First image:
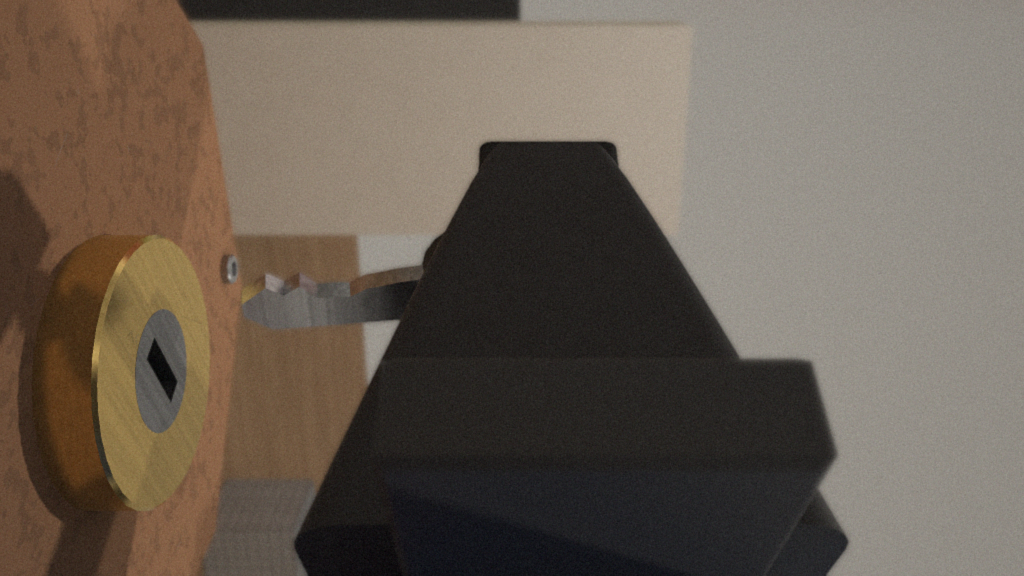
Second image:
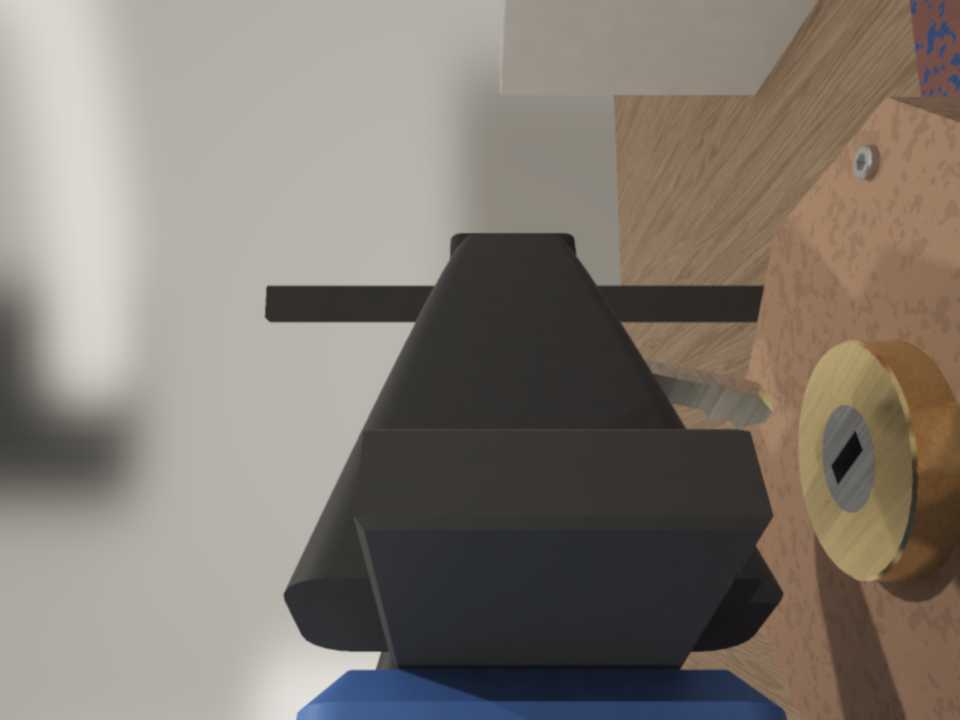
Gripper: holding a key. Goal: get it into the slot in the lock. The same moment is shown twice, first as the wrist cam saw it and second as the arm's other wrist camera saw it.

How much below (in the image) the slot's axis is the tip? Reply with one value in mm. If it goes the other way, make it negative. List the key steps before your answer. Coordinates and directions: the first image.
Tip at (243, 303), slot at (162, 370)
Gap along the axis ≈ 7.6 mm
Pushed straight in, it lands at (178, 303)
Its miss has a component of 67.1 px up in the image
Scale that way ≈ 8.68 px/mm
Offset = 67.1 / 8.68 = 7.7 mm
=> -7.7
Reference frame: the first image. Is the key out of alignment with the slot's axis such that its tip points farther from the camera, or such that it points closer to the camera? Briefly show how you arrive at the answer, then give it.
If it were straight, the key would be seen about 72° from end-on
It's seen about 83° from end-on
Its rear end leans 83 - 72 = 11° farther from the camera, so its tip points closer to the camera
=> closer
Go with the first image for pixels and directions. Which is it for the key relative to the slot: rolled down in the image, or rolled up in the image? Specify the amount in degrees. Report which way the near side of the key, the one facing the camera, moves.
down, 1°
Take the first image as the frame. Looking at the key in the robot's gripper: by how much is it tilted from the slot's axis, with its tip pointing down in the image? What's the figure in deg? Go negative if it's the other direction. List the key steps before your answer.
Tip at (243, 303)
10 mm back along its center line: (329, 297)
If it were straight, that would be at (327, 303)
The difference has a component of 6.5 px up in the image
At about 8.37 px/mm, that's 6.5 / 8.37 = 0.8 mm
Its rear end leans asin(0.8 / 10) = 5° that way, so its tip points down in the image
=> 5
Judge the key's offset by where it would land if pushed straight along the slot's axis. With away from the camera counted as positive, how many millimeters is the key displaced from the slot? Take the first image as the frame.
4.1 mm
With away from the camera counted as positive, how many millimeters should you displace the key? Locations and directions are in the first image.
-4.1 mm
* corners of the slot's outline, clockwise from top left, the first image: (153, 337), (177, 381), (170, 402), (146, 359)
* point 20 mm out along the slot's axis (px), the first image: (339, 370)
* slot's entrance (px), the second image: (846, 458)
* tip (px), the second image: (768, 410)
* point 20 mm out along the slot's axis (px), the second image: (692, 458)
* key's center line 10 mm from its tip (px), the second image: (697, 395)
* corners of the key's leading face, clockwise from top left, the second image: (771, 398), (772, 411), (765, 421), (764, 408)
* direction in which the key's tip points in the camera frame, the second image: [0.98, 0.20, -0.03]
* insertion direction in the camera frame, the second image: [1.00, 0.00, 0.00]
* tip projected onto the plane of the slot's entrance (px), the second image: (823, 410)
